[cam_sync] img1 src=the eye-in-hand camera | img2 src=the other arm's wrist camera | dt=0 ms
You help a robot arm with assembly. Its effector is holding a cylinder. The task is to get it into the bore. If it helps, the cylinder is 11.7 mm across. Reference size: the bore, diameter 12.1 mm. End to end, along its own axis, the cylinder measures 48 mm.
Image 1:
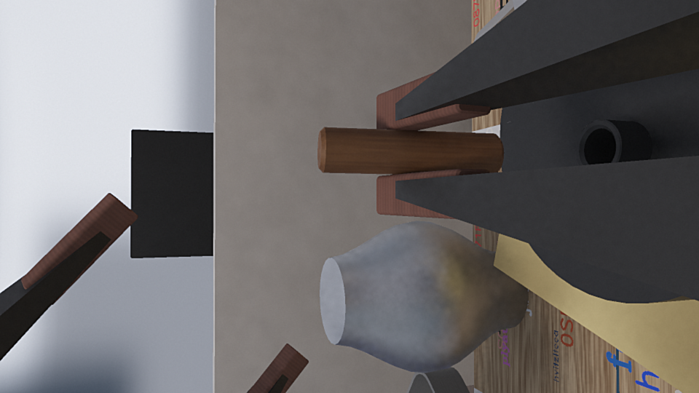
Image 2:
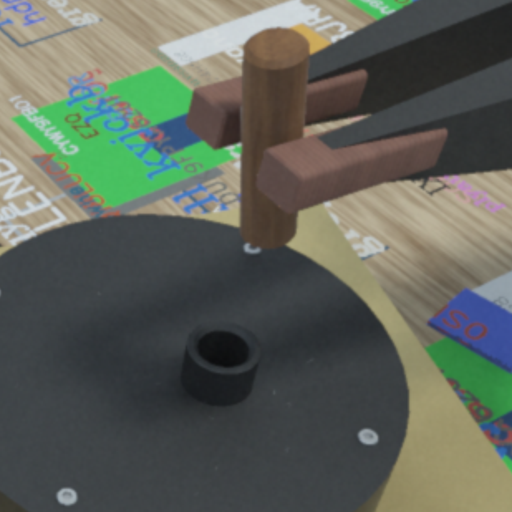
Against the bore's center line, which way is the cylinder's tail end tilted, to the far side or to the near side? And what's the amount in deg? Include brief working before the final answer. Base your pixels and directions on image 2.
Tip at (267, 232)
30 mm back along its center line: (272, 121)
If it were straight, that would be at (296, 111)
The difference has a component of 11.2 px to the near side
At about 3.02 px/mm, that's 11.2 / 3.02 = 3.7 mm
Its tail end leans asin(3.7 / 30) = 7° that way, so its tip points to the far side
Answer: Near side, 7°
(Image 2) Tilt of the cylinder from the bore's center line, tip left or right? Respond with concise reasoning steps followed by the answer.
Tip at (267, 232)
30 mm back along its center line: (272, 121)
If it were straight, that would be at (296, 111)
The difference has a component of 21.2 px left
At about 5.39 px/mm, that's 21.2 / 5.39 = 3.9 mm
Its tail end leans asin(3.9 / 30) = 7° that way, so its tip points right
Answer: Right
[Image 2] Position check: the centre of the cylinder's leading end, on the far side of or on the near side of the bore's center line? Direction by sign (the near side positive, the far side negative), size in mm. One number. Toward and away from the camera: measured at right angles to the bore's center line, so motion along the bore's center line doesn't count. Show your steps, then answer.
Image 2: tip at (267, 232), bore at (224, 345)
Image 1: tip at (496, 155), bore at (596, 148)
Let g be the gap along the axis, d the offset away from image 2's camera, and s the offset to the right in image 2
s ≈ 3.6 mm
In image 2 it looks 25.2 mm out along the axis: 0.71 g + 0.7 d - 0.01 s = 25.2
In image 1 it looks 24.3 mm out along the axis: 0.71 g - 0.45 d - 0.54 s = 24.3
Solving: g = 36.4 mm, d = -0.9 mm
Answer: 0.9
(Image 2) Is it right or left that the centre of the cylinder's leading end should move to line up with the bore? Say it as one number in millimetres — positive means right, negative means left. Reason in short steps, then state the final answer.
Tip at (267, 232), bore at (224, 345)
Gap along the axis ≈ 36.3 mm
Pushed straight in, it lands at (239, 351)
Its miss has a component of 15.9 px right
Scale that way ≈ 4.39 px/mm
Offset = 15.9 / 4.39 = 3.6 mm
Answer: -3.6
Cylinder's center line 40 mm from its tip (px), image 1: (349, 150)
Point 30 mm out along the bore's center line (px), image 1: (511, 144)
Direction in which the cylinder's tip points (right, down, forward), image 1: [0.99, 0.02, 0.15]
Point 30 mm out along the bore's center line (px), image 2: (246, 248)
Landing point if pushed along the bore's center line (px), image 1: (601, 159)
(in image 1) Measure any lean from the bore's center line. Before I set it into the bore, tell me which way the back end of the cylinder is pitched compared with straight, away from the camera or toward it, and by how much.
Away from the camera by 10°
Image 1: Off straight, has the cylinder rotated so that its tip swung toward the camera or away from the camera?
Toward the camera
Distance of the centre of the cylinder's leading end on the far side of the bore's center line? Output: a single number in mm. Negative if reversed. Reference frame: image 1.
-2.2
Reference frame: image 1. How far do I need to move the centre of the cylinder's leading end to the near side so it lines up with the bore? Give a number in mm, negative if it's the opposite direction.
-2.2
